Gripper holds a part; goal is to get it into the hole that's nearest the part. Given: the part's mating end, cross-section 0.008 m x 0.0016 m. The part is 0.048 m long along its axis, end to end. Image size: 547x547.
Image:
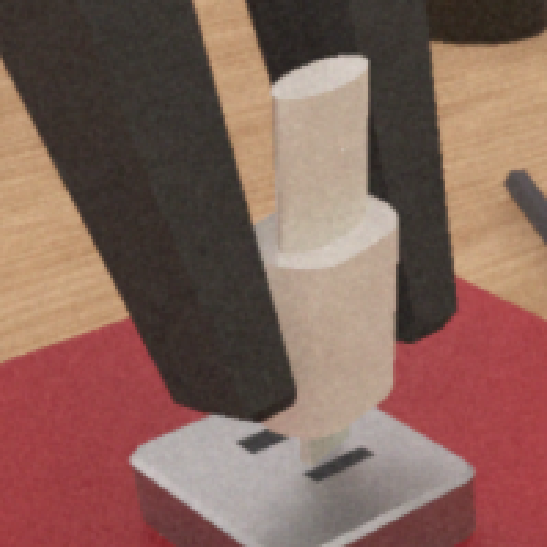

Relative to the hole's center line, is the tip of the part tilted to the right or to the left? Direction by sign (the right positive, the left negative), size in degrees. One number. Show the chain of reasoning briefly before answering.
Tip at (325, 448)
30 mm back along its center line: (322, 232)
If it were straight, that would be at (303, 221)
The difference has a component of 18.7 px to the right
At about 9.24 px/mm, that's 18.7 / 9.24 = 2.0 mm
Its upper end leans asin(2.0 / 30) = 4° that way, so its tip points to the left
Final answer: -4
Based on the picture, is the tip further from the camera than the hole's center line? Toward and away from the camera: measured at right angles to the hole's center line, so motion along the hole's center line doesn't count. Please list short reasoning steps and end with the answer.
Tip at (325, 448), hole at (339, 463)
Gap along the axis ≈ 1.1 mm
Pushed straight in, it lands at (326, 456)
Its miss has a component of 8.6 px further from the camera
Scale that way ≈ 4.38 px/mm
Offset = 8.6 / 4.38 = 2.0 mm
Final answer: yes
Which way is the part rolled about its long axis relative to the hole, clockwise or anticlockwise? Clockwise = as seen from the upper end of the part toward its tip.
anticlockwise
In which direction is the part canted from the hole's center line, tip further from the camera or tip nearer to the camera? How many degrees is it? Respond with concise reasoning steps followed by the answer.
Tip at (325, 448)
30 mm back along its center line: (322, 232)
If it were straight, that would be at (303, 221)
The difference has a component of 10.9 px nearer to the camera
At about 3.76 px/mm, that's 10.9 / 3.76 = 2.9 mm
Its upper end leans asin(2.9 / 30) = 6° that way, so its tip points further from the camera
Final answer: 6° further
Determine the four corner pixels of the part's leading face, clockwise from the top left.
(300, 461), (339, 432), (349, 436), (310, 466)
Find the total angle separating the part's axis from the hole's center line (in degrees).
7
